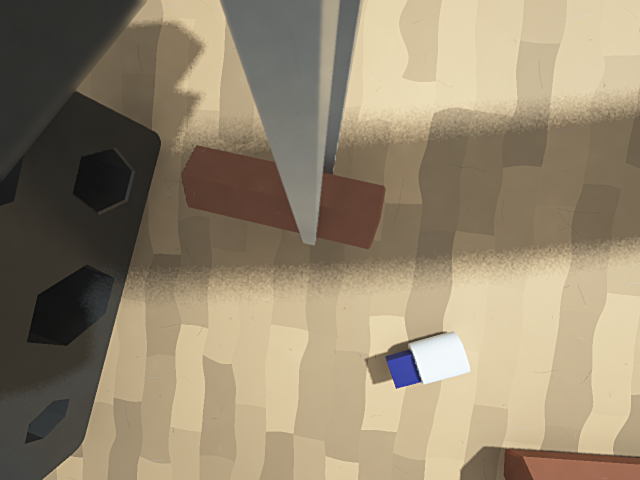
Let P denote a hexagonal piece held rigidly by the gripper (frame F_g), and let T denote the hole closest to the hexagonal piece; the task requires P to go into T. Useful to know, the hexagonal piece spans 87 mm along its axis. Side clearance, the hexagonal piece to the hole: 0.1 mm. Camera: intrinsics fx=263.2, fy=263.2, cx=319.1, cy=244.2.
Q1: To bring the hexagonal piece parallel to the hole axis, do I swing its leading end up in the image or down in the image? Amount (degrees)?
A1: up, 5°
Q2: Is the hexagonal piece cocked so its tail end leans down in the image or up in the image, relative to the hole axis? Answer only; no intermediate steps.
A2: up
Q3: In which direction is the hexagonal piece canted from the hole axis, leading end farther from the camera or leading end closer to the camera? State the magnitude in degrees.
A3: farther, 1°
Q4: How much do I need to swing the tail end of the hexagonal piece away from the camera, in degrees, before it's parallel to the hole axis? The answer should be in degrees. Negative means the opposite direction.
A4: 1
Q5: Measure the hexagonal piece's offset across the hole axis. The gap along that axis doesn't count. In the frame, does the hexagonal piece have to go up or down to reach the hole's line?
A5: It has to go down in the frame.
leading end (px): (199, 178)
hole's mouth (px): (107, 181)
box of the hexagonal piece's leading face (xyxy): [181, 148, 214, 204]
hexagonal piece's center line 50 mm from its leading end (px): (298, 200)
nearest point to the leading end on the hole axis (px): (190, 209)
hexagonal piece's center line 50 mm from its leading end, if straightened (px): (296, 209)
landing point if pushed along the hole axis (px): (116, 150)
